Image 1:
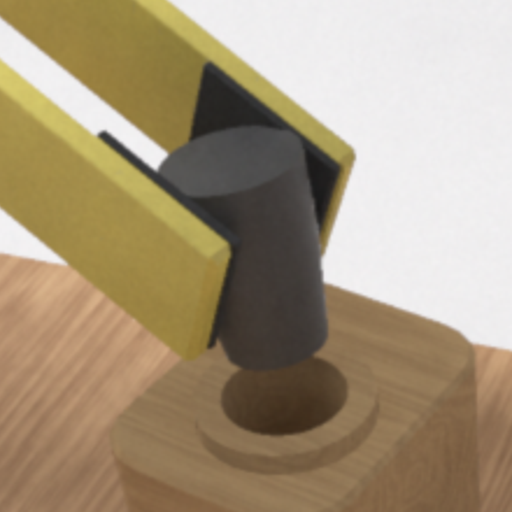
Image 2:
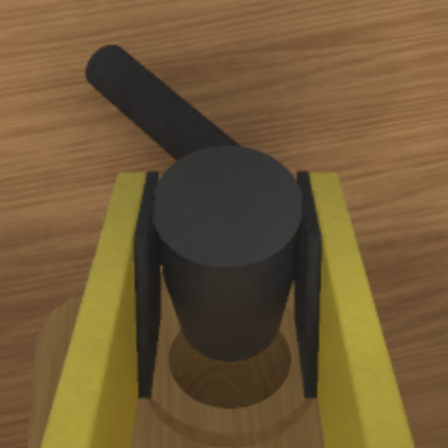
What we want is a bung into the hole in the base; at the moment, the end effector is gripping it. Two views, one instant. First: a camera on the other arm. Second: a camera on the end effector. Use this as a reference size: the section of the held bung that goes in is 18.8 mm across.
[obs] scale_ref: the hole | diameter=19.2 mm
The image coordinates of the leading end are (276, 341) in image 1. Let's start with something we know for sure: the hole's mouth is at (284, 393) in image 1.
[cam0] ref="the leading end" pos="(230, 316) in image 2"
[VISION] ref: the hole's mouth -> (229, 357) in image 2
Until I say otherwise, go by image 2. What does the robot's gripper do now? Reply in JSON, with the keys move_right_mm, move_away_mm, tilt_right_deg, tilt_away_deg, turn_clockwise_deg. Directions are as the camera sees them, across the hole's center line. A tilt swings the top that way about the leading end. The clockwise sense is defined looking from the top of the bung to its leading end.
{"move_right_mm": 0.0, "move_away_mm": -0.1, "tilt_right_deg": 1, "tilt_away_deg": 9, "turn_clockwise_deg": 0}
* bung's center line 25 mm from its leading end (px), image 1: (235, 182)
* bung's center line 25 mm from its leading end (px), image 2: (227, 218)
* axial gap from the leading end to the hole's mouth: 9.8 mm
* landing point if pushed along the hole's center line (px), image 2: (230, 357)
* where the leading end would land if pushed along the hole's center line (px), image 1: (284, 394)
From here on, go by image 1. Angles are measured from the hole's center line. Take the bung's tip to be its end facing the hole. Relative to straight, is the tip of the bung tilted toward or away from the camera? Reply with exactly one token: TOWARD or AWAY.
TOWARD
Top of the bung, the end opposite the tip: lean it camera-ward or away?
Camera-ward
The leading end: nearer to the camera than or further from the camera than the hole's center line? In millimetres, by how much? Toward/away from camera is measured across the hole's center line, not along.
nearer, 0.1 mm
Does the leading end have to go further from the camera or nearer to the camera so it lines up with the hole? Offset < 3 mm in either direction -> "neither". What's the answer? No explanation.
neither
